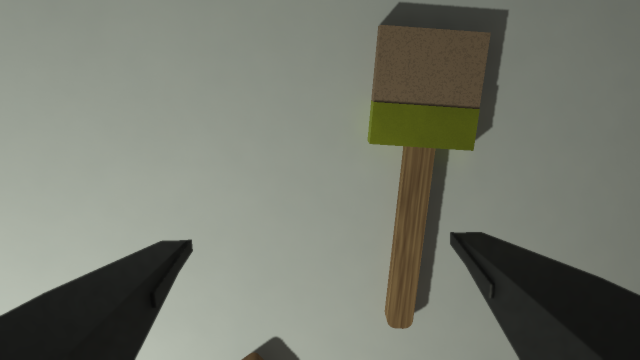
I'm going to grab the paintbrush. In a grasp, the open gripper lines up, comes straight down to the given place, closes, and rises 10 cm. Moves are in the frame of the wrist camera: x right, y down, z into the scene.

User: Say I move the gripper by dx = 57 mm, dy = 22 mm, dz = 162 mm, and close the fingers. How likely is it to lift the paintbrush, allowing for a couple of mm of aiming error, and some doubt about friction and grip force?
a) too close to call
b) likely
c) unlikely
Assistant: b

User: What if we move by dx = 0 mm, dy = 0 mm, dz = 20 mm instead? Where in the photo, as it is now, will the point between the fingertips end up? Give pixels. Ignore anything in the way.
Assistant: (322, 234)

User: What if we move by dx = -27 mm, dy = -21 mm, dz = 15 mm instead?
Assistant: (244, 176)

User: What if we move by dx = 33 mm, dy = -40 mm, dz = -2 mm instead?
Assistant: (424, 117)

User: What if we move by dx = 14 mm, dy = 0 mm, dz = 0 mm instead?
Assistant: (363, 241)
